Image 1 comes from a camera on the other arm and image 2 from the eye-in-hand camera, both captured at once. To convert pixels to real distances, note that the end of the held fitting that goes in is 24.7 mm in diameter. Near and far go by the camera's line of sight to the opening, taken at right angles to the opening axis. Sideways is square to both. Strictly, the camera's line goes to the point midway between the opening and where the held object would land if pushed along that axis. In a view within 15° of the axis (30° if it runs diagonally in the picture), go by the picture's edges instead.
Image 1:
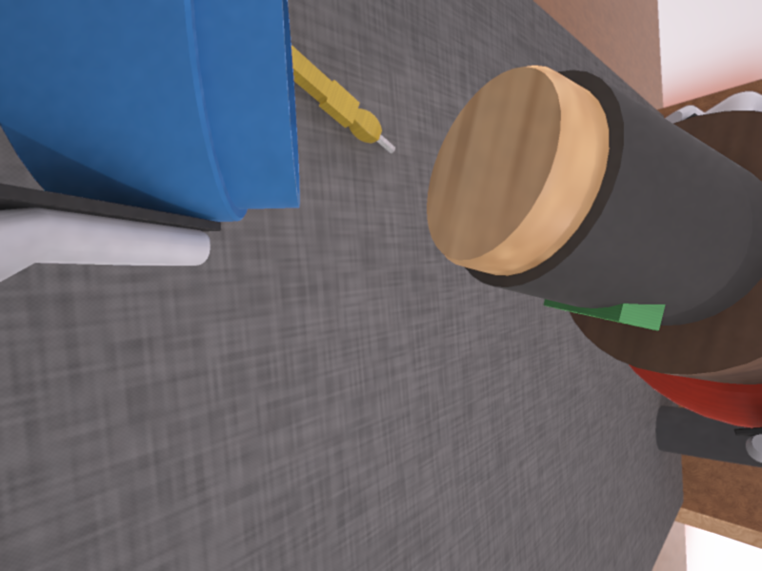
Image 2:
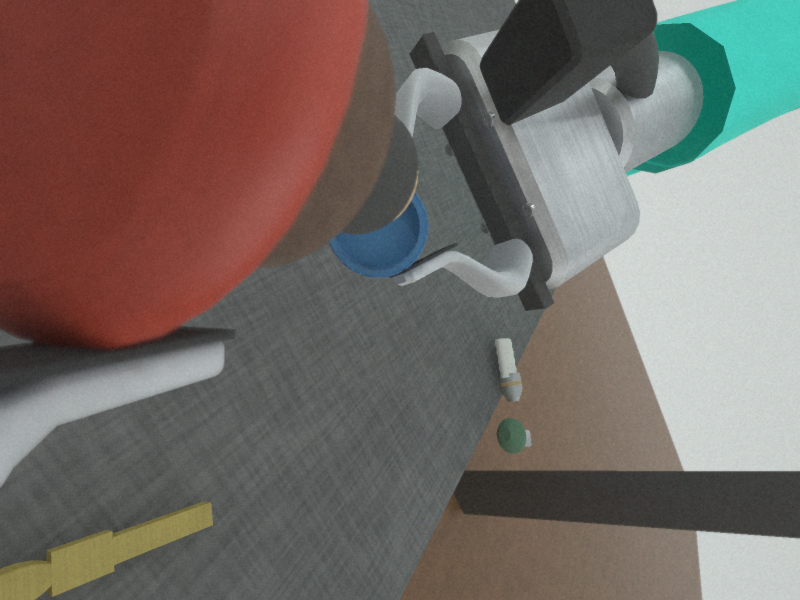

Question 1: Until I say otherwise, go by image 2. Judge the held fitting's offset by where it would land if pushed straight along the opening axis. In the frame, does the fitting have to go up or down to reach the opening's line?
It has to go down in the frame.
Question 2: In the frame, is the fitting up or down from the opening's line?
It's up from the line in the frame.
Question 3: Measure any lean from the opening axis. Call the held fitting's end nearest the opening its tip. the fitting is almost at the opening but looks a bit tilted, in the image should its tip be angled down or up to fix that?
its tip should be angled up.
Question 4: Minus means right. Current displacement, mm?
0.6 mm
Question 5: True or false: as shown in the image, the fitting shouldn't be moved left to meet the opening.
True
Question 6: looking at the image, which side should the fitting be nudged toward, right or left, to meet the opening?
right
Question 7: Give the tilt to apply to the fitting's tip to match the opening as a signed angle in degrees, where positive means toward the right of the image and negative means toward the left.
-20.7°
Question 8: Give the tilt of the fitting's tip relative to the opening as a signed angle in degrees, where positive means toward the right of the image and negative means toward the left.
+20.7°
